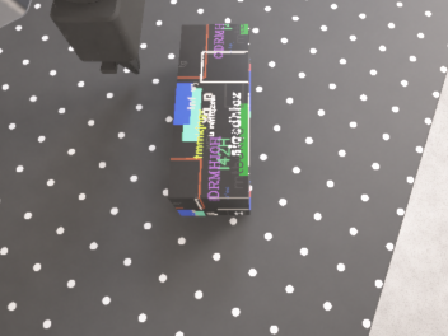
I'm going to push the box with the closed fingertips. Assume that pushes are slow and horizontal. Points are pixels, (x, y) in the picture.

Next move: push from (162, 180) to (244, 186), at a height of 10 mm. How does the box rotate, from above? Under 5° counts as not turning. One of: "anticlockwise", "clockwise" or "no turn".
anticlockwise
